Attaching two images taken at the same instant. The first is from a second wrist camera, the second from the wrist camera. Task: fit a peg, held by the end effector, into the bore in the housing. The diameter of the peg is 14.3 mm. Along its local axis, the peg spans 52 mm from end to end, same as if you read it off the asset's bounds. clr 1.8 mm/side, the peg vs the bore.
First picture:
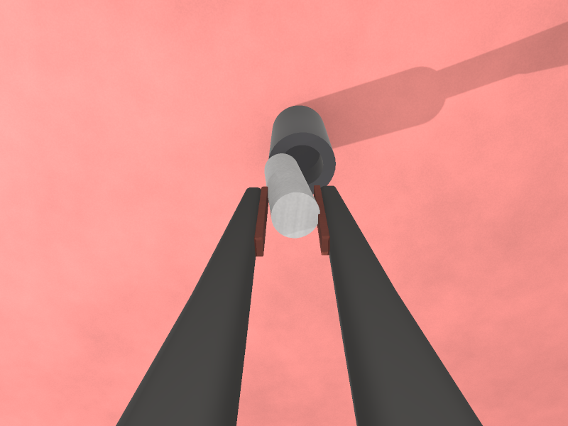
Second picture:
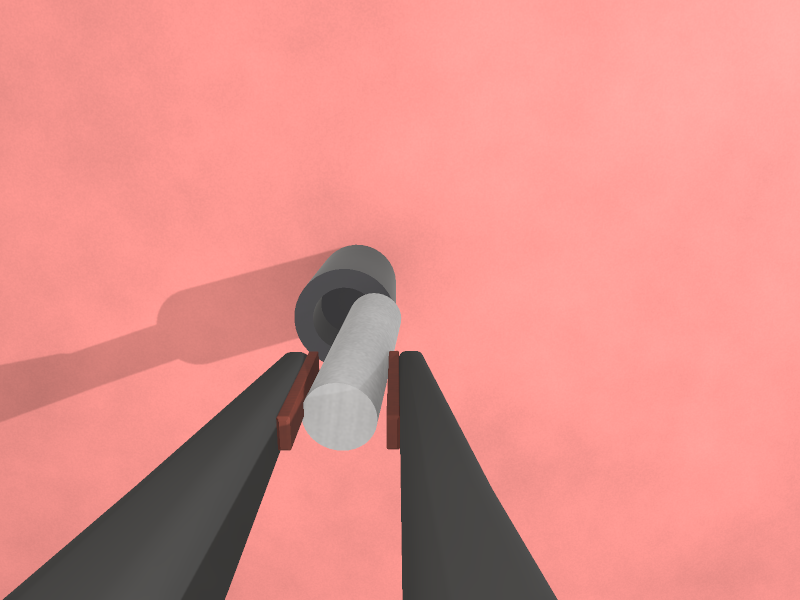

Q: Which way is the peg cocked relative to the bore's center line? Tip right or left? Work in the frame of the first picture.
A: left
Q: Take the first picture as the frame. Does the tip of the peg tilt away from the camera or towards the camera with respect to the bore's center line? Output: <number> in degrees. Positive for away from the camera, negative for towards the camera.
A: +6
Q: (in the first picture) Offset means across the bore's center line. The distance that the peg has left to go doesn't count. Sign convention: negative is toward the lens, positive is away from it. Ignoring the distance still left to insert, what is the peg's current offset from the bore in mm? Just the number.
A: 0.8
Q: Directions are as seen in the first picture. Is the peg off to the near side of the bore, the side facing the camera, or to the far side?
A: far
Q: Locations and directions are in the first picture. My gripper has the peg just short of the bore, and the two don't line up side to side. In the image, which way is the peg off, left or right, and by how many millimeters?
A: Left, 8.5 mm
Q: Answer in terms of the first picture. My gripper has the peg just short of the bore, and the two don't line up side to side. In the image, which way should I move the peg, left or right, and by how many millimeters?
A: Right, 8.5 mm
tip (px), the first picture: (281, 170)
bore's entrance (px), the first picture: (301, 165)
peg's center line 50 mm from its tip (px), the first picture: (295, 213)
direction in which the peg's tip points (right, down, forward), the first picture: [-0.09, -0.36, 0.93]
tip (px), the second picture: (375, 317)
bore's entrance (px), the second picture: (345, 319)
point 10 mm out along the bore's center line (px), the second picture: (341, 328)
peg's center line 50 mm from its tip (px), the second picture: (340, 412)
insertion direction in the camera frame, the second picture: [-0.01, -0.23, 0.97]
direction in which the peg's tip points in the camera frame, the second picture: [0.09, -0.33, 0.94]
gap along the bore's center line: 2.6 mm
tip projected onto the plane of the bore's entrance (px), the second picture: (375, 315)
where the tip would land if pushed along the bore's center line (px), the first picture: (281, 168)
